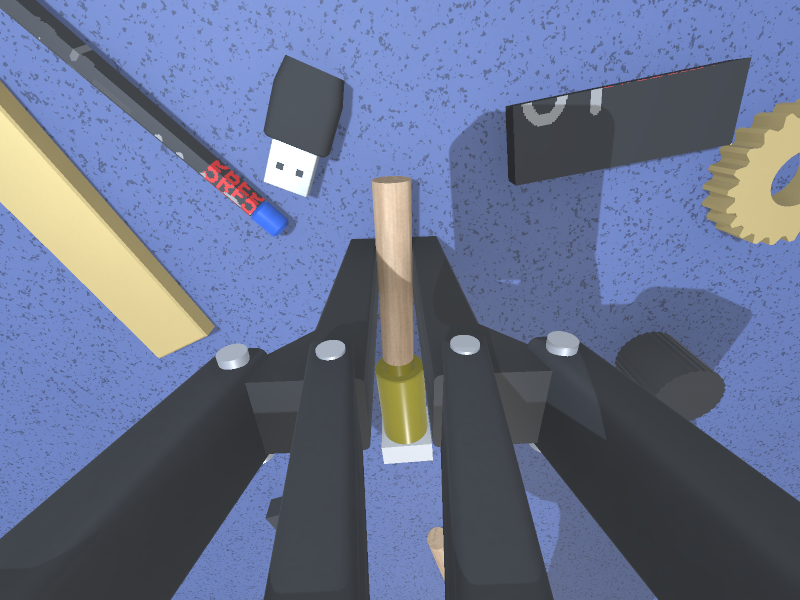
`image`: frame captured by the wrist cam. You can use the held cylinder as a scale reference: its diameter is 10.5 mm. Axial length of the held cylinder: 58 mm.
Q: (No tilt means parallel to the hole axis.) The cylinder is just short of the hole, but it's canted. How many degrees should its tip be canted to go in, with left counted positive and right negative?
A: -3°

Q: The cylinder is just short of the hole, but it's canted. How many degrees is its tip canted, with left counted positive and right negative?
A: +3°

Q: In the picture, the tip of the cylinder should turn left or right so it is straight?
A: right
